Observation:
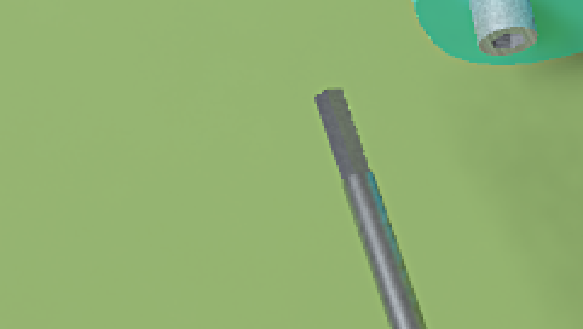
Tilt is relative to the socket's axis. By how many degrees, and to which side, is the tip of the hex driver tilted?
8° to the left
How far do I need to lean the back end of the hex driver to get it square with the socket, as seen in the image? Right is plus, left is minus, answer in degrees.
-8°
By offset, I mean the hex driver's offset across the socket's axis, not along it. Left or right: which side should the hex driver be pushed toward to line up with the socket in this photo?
right
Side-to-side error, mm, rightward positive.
-19 mm
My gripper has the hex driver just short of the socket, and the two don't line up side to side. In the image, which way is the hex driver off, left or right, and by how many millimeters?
Left, 19 mm
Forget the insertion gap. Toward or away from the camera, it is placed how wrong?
Too much toward the camera
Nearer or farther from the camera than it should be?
nearer
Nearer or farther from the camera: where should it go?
farther
